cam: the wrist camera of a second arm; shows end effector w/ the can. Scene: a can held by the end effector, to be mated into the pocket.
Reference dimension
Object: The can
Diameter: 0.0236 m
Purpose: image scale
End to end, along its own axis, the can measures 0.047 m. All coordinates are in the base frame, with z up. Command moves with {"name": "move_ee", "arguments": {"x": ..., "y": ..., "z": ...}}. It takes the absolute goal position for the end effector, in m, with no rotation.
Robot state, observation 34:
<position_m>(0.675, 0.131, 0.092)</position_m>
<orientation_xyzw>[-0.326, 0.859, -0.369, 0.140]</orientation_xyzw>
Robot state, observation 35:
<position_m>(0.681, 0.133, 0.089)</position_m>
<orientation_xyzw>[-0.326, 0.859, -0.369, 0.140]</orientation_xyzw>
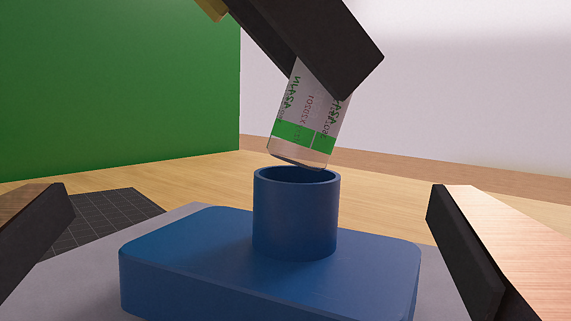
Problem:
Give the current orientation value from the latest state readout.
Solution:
[-0.326, 0.859, -0.369, 0.140]

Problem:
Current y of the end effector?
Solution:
0.133 m

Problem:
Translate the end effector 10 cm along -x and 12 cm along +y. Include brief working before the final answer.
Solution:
Now at (0.681, 0.133, 0.089)
Move by (-0.100, 0.120, 0.000)
x: 0.681 - 0.100 = 0.581
y: 0.133 + 0.120 = 0.253
z: 0.089 + 0.000 = 0.089
Answer: {"name": "move_ee", "arguments": {"x": 0.581, "y": 0.253, "z": 0.089}}
